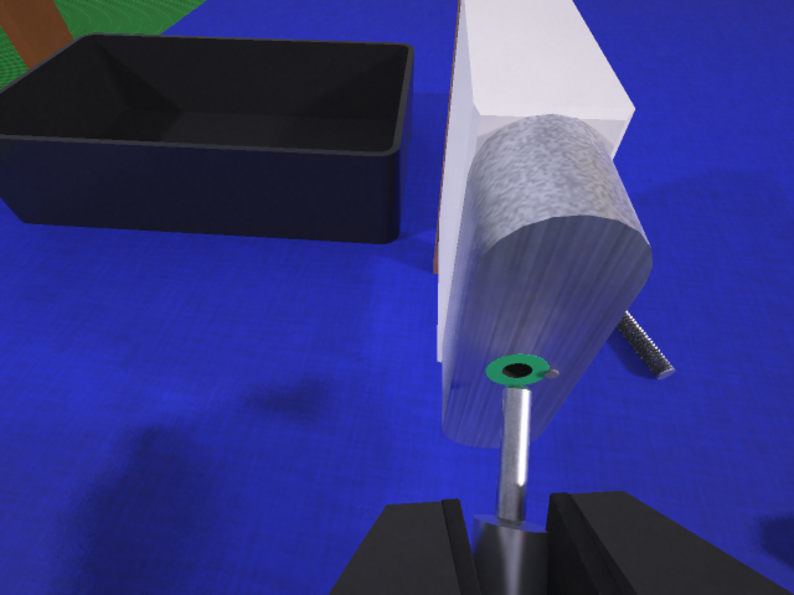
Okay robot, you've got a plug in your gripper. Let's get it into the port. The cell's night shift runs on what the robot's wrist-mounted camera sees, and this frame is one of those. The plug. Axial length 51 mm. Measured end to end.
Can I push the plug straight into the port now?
Not yet. Swing the plug's tail end 9.9 degrees right and 18.8 degrees closer to the camera, pivoting on its tip. Then slide it straight in.
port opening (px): (517, 370)
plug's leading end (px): (517, 386)
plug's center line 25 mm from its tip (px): (506, 583)
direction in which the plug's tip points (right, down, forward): [0.15, -0.94, 0.32]
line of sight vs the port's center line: 60.4 degrees
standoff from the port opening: 2.6 mm
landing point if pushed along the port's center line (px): (515, 370)
